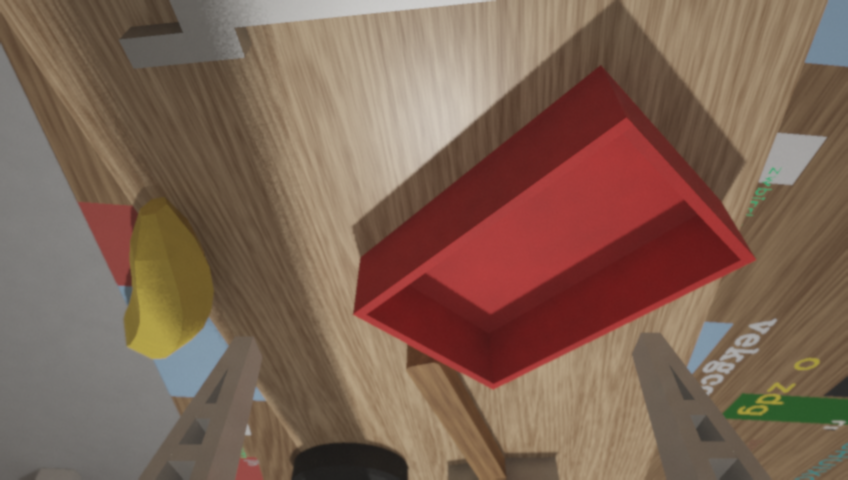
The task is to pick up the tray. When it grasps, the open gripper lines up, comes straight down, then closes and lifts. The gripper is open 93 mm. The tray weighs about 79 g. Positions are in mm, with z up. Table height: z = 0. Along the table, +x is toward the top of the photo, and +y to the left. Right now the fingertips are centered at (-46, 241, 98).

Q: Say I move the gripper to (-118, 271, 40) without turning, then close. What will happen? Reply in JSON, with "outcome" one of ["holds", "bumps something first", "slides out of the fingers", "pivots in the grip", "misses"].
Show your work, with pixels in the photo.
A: Open fingertips: (254, 329) and (476, 327)
Their height above the table: 40 mm
Way in: clear.
Between the pads: nothing. They close 7 mm short of it.
Answer: {"outcome": "misses"}

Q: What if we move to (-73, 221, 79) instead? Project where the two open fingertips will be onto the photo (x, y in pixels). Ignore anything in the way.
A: (356, 346) and (661, 343)

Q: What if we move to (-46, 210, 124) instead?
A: (372, 453) and (817, 451)
